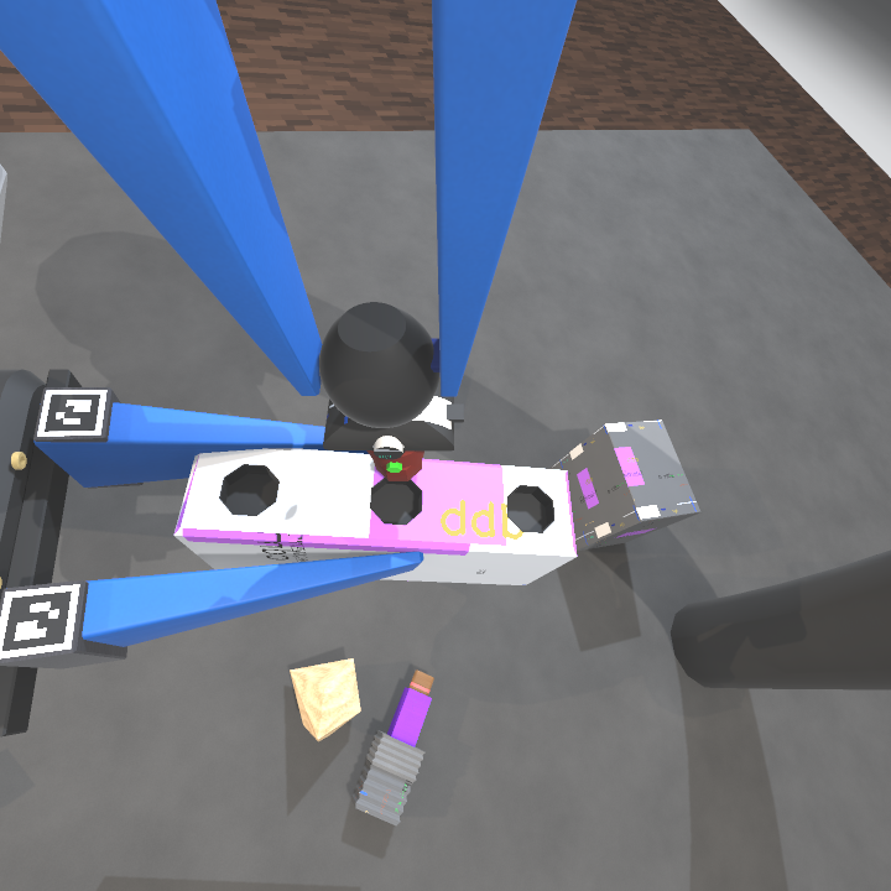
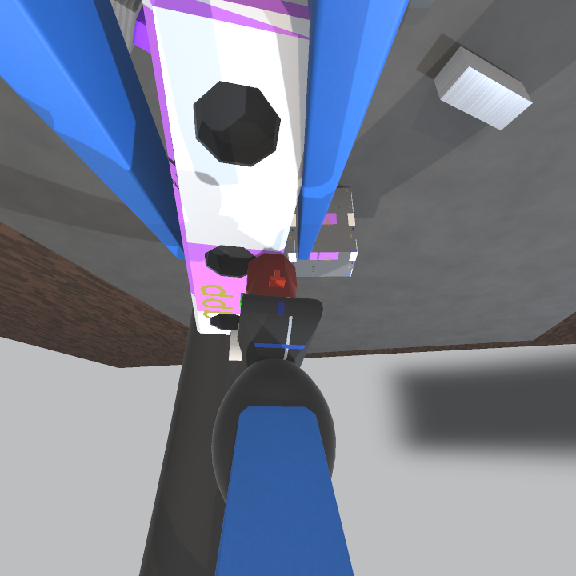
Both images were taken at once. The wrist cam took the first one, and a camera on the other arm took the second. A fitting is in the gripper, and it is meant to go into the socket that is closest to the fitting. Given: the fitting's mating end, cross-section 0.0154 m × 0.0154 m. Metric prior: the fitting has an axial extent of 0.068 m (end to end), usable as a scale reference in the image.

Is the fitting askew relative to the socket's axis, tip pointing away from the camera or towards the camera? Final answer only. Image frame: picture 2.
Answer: Away
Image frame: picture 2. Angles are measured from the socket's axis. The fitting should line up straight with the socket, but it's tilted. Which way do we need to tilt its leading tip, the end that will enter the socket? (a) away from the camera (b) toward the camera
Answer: b
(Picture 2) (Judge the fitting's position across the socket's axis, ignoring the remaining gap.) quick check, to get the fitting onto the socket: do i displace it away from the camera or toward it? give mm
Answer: toward the camera, 1 mm
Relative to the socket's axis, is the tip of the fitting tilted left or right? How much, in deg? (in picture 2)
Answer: 0.7 deg left
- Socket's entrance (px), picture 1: [396, 499]
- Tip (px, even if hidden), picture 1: [399, 461]
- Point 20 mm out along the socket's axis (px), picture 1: [402, 476]
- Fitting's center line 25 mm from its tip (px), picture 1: [392, 425]
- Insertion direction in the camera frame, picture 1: [-0.18, 0.44, 0.88]
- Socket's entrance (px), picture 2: [231, 262]
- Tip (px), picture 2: [270, 270]
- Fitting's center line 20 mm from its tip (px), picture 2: [271, 318]
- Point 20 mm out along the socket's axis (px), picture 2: [225, 316]
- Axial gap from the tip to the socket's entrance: 1 mm
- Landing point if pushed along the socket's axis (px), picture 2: [270, 266]
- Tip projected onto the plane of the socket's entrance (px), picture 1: [399, 463]
